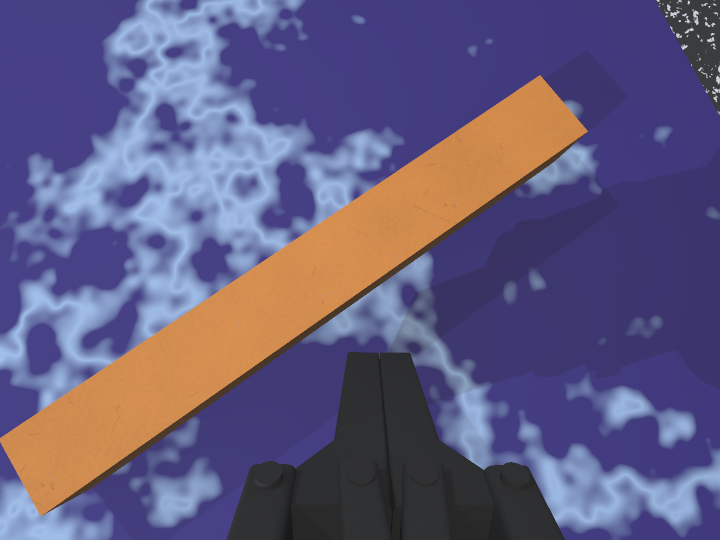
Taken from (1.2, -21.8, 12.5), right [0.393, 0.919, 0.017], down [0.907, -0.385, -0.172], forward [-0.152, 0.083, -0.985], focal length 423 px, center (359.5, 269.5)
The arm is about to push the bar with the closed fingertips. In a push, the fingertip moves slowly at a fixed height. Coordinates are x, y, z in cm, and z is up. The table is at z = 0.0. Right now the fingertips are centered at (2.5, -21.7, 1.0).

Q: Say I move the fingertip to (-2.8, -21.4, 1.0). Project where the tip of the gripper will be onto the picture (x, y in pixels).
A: (308, 206)

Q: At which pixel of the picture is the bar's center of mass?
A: (318, 279)

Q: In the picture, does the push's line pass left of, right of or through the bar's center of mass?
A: Right of it

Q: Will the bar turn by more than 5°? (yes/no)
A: yes
